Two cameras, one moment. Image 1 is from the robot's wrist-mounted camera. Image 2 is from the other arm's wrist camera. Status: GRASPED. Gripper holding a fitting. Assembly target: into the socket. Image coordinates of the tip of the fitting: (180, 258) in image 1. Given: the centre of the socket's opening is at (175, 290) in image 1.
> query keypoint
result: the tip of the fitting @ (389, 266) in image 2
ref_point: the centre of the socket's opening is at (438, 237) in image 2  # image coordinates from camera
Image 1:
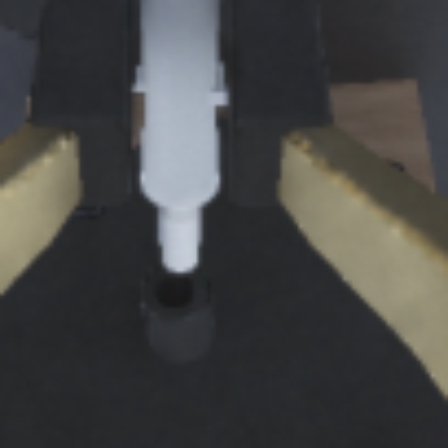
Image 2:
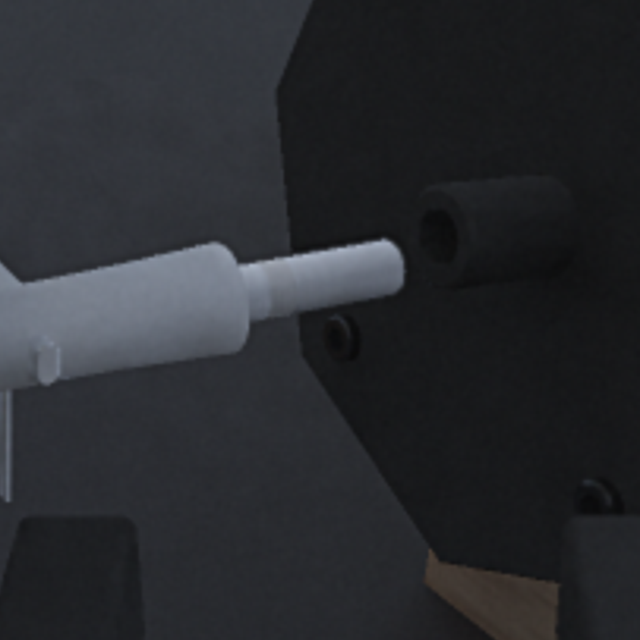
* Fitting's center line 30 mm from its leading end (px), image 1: (180, 61)
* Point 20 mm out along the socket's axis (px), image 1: (161, 190)
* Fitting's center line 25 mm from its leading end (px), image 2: (60, 328)
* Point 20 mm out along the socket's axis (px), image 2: (198, 264)
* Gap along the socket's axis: 3 mm
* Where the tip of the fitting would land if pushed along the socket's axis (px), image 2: (427, 262)
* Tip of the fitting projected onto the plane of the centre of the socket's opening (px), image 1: (182, 273)

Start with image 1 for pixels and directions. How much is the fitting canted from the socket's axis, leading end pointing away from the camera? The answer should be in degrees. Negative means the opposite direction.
-5

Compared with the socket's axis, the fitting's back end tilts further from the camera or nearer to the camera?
Further

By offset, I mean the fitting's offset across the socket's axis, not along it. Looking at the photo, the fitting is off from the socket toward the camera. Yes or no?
No

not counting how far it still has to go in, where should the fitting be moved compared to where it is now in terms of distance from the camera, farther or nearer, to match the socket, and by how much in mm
nearer, 2 mm

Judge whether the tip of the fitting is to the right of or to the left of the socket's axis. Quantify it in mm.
Right, 1 mm

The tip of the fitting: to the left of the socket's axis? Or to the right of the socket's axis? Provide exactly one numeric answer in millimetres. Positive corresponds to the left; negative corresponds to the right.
-1

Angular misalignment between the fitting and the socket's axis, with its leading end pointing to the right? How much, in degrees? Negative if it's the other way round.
-4

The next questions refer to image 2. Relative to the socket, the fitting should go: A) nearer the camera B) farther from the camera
A

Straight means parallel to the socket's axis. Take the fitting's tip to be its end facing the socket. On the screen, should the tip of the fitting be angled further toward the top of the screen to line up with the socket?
No

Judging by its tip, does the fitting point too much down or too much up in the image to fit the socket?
up
